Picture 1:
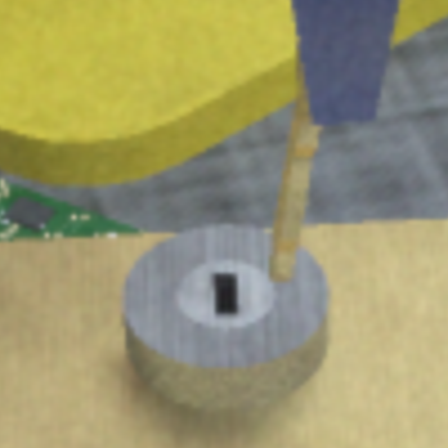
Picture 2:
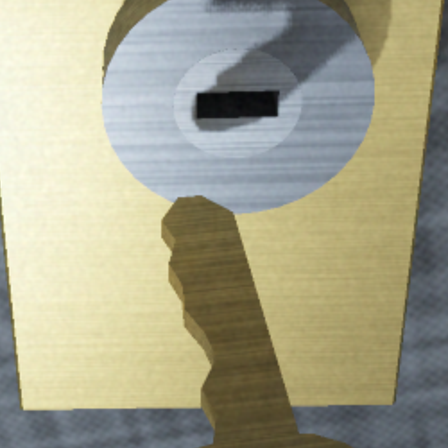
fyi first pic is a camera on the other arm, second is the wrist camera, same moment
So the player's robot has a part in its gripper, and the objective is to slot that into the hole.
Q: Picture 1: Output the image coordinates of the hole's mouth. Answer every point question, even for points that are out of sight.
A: (225, 294)
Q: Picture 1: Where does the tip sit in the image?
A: (278, 276)
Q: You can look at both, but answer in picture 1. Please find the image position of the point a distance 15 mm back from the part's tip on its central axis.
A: (294, 189)
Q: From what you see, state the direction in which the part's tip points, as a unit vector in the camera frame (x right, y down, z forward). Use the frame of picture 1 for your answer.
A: [-0.16, 0.78, 0.61]
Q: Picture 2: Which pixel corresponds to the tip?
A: (189, 205)
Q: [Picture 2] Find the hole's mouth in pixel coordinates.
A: (237, 104)
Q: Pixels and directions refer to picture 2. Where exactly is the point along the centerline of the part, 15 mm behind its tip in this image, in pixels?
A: (216, 313)
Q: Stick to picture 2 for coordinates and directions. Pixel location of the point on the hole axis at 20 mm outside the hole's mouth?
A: (255, 211)
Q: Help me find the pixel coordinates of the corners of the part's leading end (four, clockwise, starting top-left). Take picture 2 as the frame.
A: (177, 197), (200, 195), (200, 212), (177, 214)
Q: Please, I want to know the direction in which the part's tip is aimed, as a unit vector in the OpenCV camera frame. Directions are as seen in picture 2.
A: [-0.12, -0.62, 0.77]
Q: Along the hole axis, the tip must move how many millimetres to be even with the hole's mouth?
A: 8.5 mm
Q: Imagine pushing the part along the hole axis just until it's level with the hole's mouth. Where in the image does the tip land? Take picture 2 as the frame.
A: (185, 161)
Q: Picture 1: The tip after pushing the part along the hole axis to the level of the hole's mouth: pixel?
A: (279, 319)
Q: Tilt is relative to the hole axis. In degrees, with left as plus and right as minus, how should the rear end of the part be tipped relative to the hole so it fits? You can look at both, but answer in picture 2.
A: +7°
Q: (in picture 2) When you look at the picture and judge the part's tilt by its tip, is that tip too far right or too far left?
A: The tip is too far left.
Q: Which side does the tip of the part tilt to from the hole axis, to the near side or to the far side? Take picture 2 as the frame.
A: near side
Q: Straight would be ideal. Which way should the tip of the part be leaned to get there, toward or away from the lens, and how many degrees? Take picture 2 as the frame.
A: Away from the lens, 11°
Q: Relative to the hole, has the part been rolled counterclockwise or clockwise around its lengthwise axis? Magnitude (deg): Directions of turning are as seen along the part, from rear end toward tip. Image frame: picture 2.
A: 0°
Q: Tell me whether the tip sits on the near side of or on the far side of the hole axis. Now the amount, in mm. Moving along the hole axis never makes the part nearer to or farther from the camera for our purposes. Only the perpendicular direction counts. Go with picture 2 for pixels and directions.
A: 6.9 mm to the far side
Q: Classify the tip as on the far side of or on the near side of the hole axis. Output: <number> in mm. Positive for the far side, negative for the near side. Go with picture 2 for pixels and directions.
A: +6.9
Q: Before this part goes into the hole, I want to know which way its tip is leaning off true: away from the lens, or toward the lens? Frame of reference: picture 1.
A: Toward the lens
